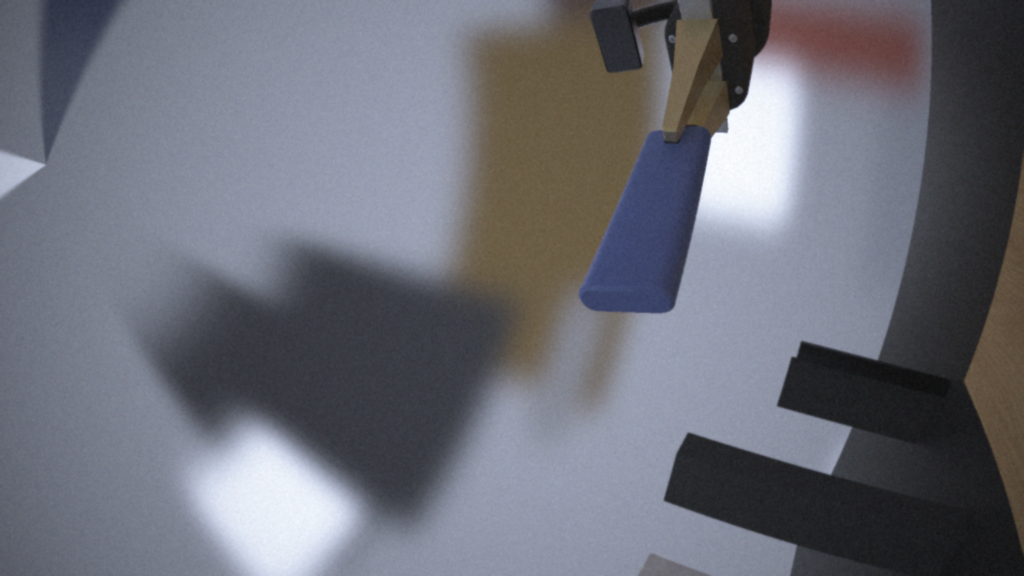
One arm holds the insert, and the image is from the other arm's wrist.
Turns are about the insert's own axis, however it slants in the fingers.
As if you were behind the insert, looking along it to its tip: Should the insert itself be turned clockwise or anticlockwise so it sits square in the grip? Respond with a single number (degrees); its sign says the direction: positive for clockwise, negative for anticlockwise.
-6
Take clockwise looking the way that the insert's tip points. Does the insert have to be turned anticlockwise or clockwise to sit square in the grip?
anticlockwise
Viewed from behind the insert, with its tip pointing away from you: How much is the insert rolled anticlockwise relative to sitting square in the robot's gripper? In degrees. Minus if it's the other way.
-6
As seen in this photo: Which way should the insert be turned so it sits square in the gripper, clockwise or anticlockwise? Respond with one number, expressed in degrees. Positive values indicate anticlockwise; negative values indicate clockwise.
-6
